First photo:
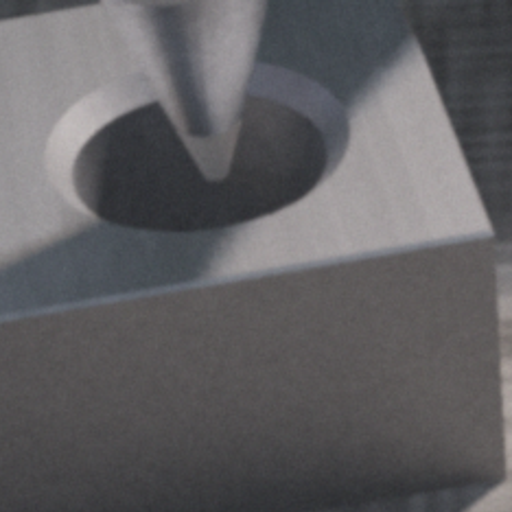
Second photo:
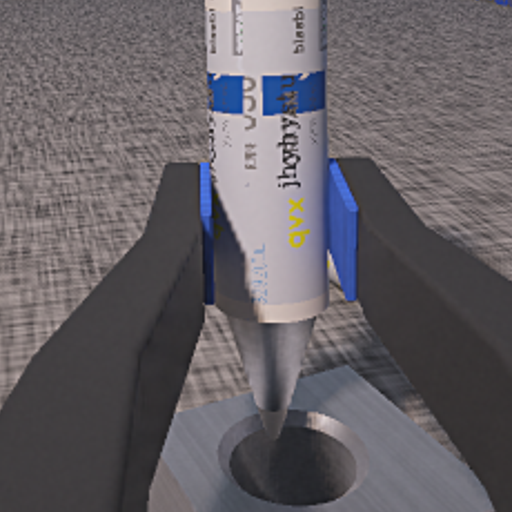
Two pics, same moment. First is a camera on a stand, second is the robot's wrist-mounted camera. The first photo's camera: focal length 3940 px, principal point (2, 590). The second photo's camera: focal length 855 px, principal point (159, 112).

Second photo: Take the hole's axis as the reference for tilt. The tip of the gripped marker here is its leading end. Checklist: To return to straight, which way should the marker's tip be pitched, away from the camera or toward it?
The tip should be pitched 6° away from the camera.
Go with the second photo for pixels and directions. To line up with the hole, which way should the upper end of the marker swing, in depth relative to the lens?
Toward the lens
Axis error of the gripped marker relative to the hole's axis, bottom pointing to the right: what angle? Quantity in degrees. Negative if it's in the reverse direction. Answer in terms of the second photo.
0
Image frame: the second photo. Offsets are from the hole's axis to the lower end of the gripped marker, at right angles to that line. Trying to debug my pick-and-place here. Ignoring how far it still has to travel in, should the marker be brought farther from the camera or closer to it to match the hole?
Closer
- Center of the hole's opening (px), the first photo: (196, 143)
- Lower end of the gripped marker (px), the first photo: (216, 173)
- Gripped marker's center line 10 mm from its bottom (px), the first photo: (200, 71)
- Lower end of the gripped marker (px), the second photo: (273, 436)
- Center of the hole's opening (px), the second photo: (292, 453)
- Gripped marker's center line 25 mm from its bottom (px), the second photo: (270, 290)
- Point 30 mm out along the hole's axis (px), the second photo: (291, 280)
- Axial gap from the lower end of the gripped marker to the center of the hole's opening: 0.0002 m
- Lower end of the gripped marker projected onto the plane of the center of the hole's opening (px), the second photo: (273, 437)
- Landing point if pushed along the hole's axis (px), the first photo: (216, 175)
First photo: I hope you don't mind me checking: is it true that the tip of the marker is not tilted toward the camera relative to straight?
Yes
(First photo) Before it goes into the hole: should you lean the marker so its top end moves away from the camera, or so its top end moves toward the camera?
away
